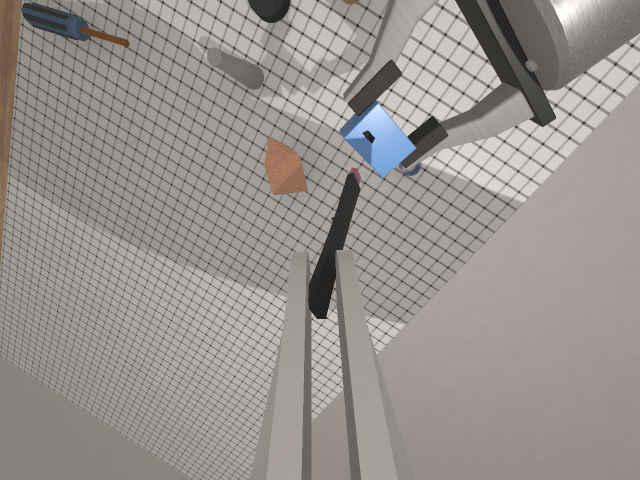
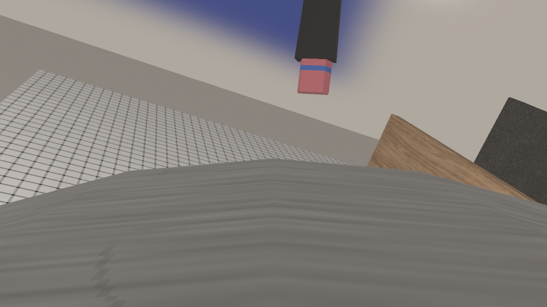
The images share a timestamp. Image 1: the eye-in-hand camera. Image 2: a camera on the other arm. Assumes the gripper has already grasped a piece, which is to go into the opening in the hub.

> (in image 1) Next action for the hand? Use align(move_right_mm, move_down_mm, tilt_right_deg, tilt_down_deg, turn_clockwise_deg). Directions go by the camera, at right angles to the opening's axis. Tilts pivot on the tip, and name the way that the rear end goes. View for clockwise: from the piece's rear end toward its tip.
align(9.5, -8.8, 18, -9, -20)
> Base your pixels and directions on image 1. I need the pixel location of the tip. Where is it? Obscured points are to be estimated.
[356, 173]
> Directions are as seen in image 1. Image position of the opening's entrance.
[369, 136]
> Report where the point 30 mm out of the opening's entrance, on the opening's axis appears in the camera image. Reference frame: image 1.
[386, 157]
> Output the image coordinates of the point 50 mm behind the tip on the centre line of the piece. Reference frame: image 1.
[329, 261]
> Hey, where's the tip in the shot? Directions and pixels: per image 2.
[311, 92]
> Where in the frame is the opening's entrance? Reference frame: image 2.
[309, 228]
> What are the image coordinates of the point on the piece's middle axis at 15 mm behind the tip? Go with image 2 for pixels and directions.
[320, 20]
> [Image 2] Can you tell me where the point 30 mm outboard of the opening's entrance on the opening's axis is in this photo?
[312, 65]
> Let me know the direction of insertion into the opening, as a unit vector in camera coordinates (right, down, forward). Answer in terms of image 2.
[0.00, 0.96, 0.27]
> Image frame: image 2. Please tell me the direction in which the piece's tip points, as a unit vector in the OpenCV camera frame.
[-0.12, 0.99, -0.07]
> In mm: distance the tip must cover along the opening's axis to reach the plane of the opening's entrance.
23.5 mm
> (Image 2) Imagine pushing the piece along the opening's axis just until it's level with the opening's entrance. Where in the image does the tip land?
[309, 202]
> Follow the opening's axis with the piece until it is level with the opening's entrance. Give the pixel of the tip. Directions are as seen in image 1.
[347, 155]
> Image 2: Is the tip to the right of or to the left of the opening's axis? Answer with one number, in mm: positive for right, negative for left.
-0.1
